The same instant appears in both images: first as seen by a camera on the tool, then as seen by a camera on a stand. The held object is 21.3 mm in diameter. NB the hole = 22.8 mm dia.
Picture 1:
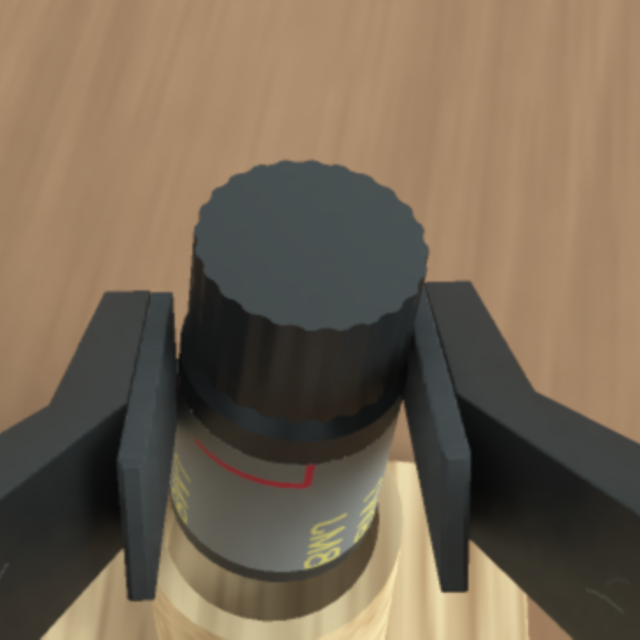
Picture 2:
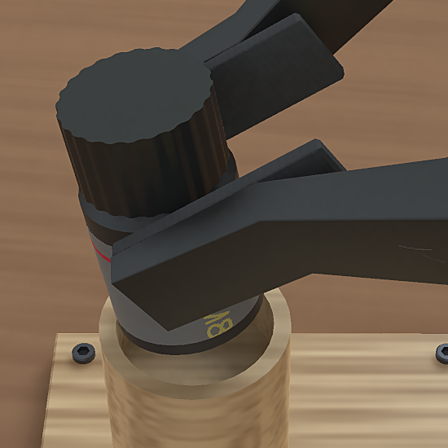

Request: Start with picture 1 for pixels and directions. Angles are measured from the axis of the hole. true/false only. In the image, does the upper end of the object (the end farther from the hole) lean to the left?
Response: false
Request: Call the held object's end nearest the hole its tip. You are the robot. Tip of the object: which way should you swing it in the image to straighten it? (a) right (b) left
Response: a
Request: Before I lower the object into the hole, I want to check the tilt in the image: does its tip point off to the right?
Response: No
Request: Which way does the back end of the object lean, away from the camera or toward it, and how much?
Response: Away from the camera, 9 degrees.
